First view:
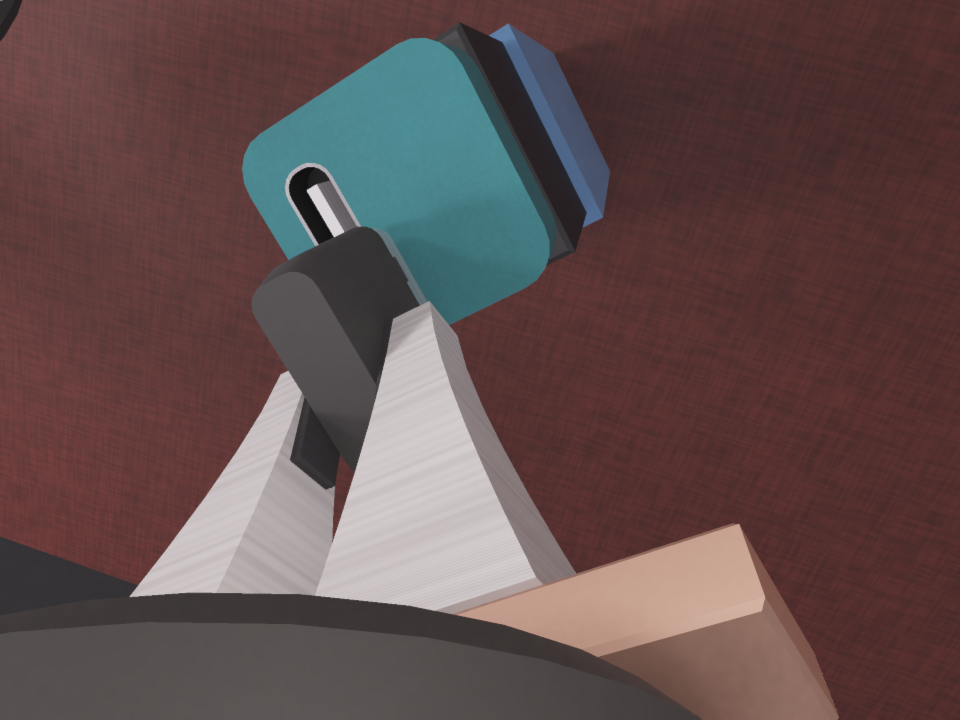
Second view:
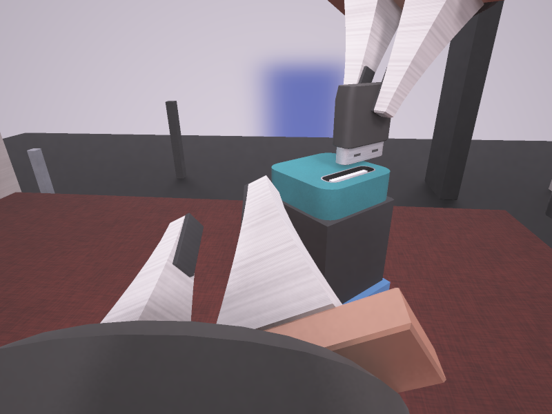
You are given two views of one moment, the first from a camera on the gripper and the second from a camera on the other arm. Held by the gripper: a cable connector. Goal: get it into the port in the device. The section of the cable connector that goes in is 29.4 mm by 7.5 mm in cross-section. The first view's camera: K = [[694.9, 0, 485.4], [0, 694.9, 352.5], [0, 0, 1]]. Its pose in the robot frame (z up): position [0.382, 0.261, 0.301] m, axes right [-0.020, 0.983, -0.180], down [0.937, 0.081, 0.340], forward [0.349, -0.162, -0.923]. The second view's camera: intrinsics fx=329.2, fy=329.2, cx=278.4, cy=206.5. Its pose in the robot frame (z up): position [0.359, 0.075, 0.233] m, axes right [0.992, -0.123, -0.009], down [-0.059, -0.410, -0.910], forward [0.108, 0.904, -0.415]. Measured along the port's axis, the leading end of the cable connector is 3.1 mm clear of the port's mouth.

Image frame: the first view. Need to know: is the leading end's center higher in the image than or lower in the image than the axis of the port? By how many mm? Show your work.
Leading end at [407, 305], port at [344, 247]
Gap along the axis ≈ 3.1 mm
Pushed straight in, it lands at [412, 301]
Its miss has a component of 51.0 px toward the bottom of the picture
Scale that way ≈ 5.44 px/mm
Offset = 51.0 / 5.44 = 9.4 mm
So: Lower, 9.4 mm
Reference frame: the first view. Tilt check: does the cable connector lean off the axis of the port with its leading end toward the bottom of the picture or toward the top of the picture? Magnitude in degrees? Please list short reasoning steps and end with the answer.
Leading end at [407, 305]
30 mm back along its center line: [345, 366]
If it were straight, that would be at [345, 366]
The difference has a component of 0.0 px toward the top of the picture
At about 6.82 px/mm, that's 0.0 / 6.82 = 0.0 mm
Its back end leans asin(0.0 / 30) = 0° that way
So: 0 degrees
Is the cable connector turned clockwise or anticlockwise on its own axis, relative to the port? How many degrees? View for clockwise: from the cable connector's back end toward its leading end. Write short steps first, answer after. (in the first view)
Across its leading end, its midline runs from [365, 231] to [447, 375]
Matched to the port, that would run from [365, 232] to [447, 375]
So it's rolled about 0°
So: 0 degrees
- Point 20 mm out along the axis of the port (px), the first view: [296, 273]
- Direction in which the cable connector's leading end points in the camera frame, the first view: [0.18, -0.34, 0.92]
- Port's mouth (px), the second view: [349, 173]
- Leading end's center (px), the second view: [359, 158]
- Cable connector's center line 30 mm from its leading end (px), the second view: [365, 94]
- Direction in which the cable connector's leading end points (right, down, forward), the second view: [0.01, 0.91, 0.41]
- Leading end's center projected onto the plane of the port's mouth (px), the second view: [358, 164]
